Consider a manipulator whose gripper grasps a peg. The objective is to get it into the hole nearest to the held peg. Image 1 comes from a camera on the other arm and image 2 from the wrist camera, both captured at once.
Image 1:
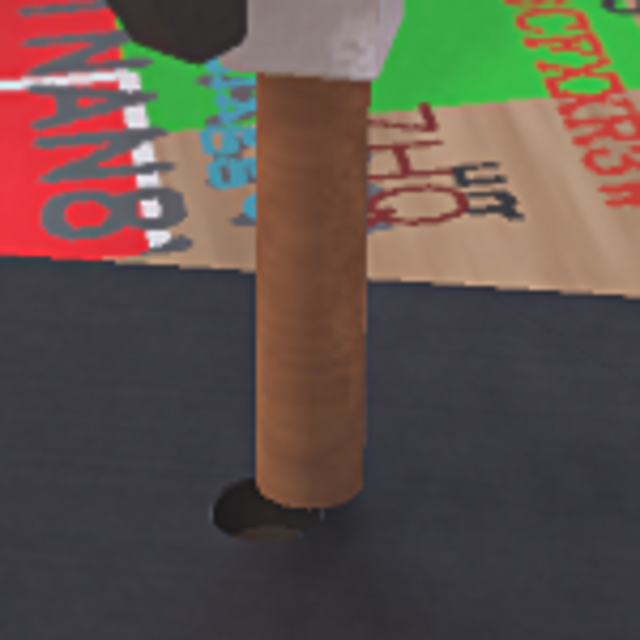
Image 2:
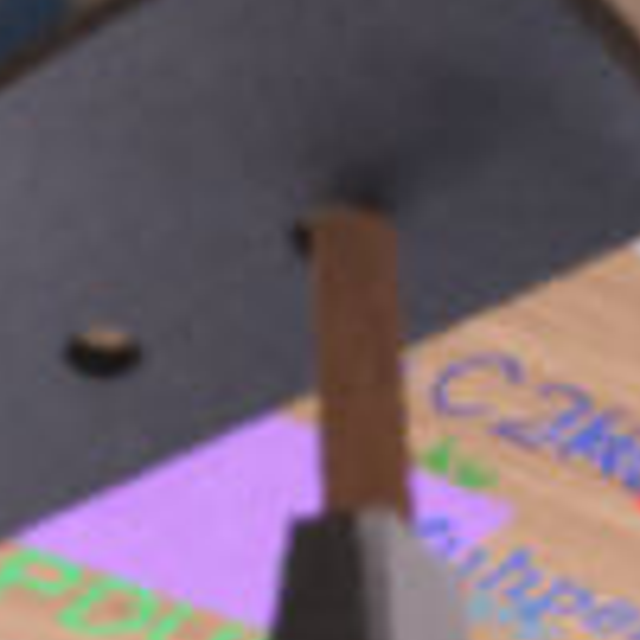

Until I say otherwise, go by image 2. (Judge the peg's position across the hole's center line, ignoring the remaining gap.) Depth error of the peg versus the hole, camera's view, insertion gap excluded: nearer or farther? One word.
nearer
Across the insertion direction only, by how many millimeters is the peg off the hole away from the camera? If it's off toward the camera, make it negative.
-2 mm
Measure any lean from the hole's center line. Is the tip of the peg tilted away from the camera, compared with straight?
Yes
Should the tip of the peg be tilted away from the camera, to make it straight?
No
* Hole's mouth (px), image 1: (266,508)
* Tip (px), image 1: (309,480)
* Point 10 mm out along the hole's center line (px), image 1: (260,369)
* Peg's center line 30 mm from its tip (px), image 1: (313,20)
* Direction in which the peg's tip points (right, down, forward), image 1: [0.01, 0.88, 0.47]
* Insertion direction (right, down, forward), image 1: [0.05, 0.86, 0.51]
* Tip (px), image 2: (354,238)
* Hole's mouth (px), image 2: (332,237)
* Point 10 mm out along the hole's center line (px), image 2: (336,340)
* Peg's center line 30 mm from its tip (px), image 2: (370,582)
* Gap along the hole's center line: 0.002 m
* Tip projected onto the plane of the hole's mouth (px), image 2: (353,220)
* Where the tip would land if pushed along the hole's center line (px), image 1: (310,506)
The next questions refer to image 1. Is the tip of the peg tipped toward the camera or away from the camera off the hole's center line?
Toward
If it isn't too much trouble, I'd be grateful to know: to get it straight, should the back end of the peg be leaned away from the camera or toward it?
Toward
